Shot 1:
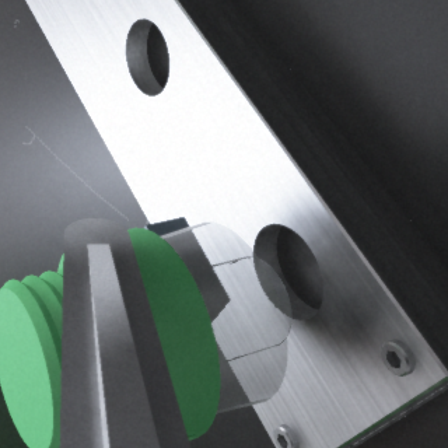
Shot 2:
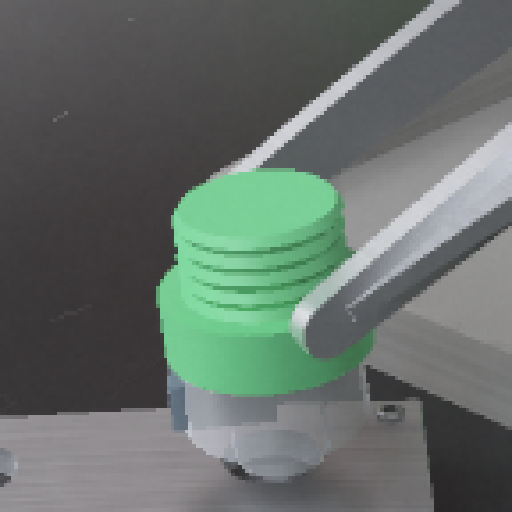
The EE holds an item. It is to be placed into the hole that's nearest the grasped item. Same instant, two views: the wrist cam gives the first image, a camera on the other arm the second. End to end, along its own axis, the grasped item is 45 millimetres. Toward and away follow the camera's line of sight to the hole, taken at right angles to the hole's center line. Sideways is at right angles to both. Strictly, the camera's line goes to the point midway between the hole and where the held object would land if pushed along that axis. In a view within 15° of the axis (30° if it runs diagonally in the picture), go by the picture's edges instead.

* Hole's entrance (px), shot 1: (286, 271)
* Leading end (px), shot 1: (262, 300)
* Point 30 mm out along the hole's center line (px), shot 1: (137, 322)
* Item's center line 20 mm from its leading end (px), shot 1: (162, 328)
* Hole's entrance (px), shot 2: (271, 455)
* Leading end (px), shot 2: (281, 452)
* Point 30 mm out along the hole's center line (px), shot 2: (265, 295)
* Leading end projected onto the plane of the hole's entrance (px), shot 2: (282, 472)
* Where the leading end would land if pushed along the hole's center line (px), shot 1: (279, 294)
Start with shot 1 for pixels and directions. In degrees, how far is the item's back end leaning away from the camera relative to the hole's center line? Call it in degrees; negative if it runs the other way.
1
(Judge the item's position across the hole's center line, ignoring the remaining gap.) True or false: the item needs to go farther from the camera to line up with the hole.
False
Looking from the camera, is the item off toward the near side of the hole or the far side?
Far side
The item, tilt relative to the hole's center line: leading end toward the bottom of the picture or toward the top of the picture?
Down
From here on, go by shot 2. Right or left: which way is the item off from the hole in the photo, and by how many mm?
Right, 1.6 mm
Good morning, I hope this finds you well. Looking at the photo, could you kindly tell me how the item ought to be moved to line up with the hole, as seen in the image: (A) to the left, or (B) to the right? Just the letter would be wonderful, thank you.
A
